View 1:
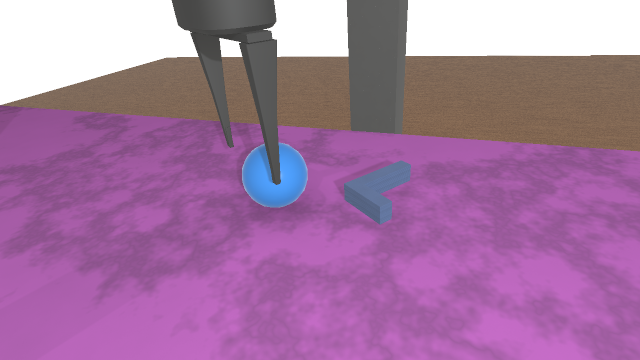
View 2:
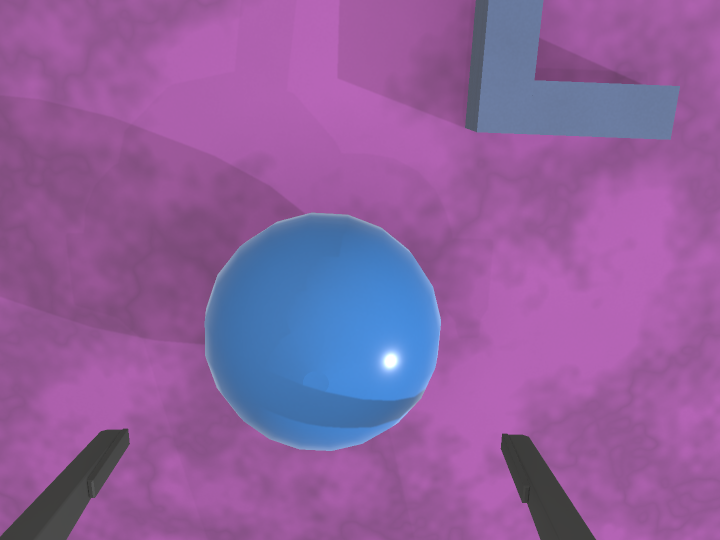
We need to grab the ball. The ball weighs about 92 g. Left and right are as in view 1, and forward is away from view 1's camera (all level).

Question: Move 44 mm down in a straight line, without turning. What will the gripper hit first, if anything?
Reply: Nothing
